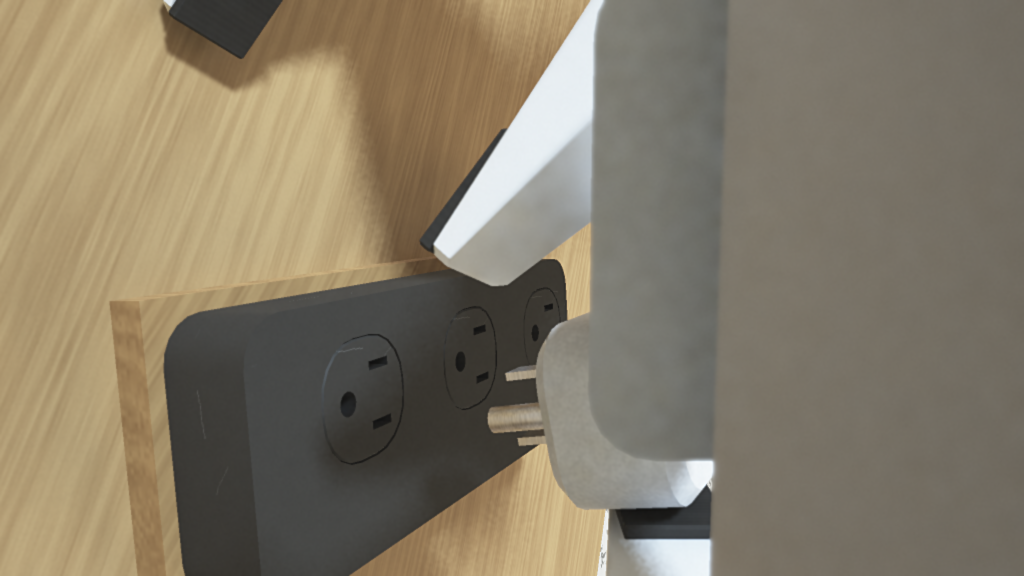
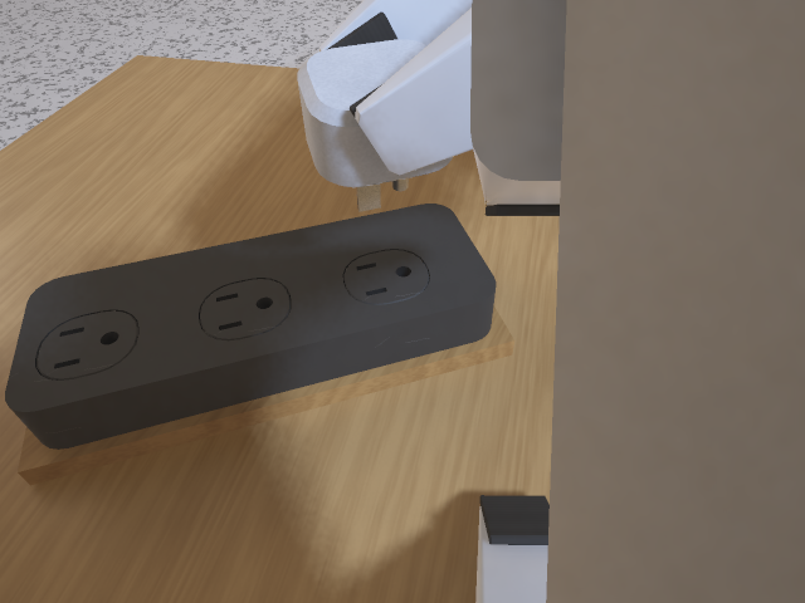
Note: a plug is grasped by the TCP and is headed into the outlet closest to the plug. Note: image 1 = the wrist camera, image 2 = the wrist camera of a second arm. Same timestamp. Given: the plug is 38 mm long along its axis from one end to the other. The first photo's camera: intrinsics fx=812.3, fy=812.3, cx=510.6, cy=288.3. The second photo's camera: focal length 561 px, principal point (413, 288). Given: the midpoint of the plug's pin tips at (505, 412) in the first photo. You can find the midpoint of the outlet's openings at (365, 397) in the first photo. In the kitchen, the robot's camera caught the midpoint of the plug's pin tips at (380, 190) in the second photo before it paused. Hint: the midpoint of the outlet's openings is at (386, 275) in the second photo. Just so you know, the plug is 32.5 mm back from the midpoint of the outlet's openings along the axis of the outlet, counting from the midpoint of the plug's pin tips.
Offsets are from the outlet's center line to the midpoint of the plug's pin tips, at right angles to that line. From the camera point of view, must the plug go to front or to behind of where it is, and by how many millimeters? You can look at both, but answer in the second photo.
To front, 1.1 mm
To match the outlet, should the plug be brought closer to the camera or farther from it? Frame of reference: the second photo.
Closer
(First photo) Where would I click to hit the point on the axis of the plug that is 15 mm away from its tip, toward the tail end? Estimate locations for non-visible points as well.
(578, 405)
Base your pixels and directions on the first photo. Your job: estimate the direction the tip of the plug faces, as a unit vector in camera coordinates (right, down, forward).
[-0.88, 0.15, 0.45]
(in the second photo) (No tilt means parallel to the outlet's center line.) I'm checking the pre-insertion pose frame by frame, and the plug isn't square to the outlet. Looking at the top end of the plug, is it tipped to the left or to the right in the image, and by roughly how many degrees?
To the right, about 2°
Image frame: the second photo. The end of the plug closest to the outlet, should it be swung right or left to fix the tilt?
It should be swung right.
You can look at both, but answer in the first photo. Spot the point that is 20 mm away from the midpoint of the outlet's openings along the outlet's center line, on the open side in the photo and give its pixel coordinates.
(449, 402)
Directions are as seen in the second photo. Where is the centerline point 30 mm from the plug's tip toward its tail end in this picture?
(378, 100)
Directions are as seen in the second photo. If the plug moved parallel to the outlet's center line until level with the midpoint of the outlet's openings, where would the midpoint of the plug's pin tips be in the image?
(386, 273)
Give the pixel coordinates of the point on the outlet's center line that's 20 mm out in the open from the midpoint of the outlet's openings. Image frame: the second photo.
(383, 227)
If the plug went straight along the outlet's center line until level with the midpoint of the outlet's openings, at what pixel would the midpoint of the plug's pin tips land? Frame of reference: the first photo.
(365, 403)
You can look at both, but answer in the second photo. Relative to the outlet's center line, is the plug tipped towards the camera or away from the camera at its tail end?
towards
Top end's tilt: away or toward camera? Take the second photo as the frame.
toward
